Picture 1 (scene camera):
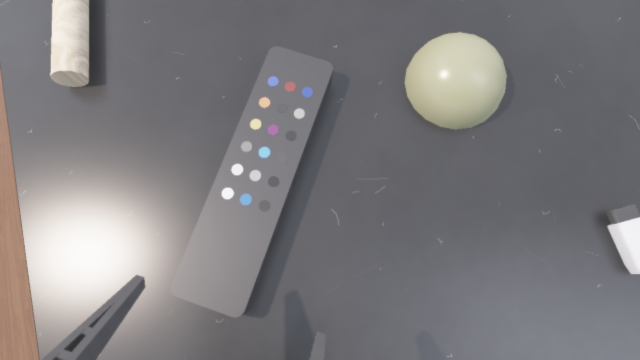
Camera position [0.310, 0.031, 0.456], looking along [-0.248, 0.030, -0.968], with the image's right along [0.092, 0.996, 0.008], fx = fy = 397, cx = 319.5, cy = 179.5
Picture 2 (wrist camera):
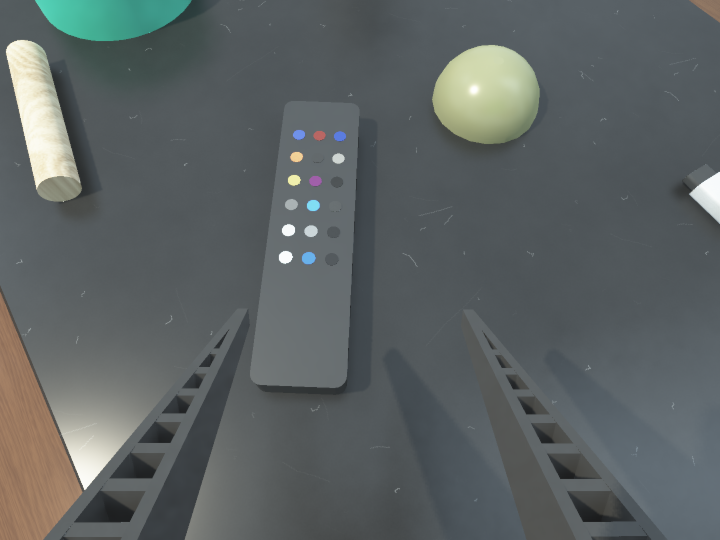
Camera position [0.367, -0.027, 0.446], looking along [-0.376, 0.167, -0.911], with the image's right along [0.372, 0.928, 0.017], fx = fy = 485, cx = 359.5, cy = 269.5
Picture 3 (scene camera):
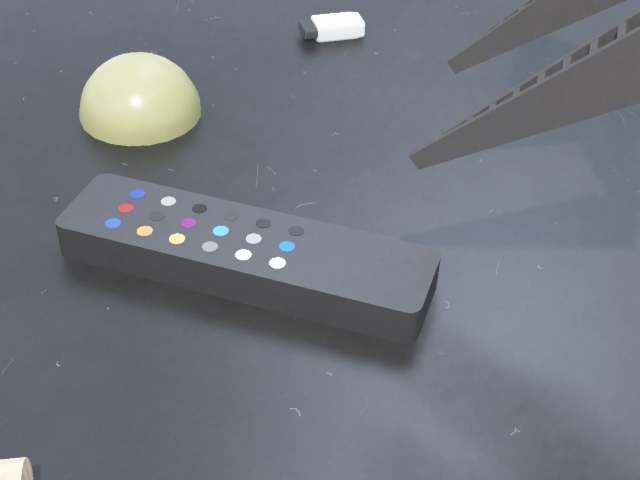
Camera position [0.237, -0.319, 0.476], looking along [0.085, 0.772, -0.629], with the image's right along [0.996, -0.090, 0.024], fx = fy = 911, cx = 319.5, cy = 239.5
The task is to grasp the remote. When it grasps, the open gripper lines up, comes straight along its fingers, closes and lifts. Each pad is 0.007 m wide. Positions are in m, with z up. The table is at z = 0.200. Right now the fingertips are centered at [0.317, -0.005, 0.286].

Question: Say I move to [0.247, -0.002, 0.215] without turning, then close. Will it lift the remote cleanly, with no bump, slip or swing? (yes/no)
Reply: yes
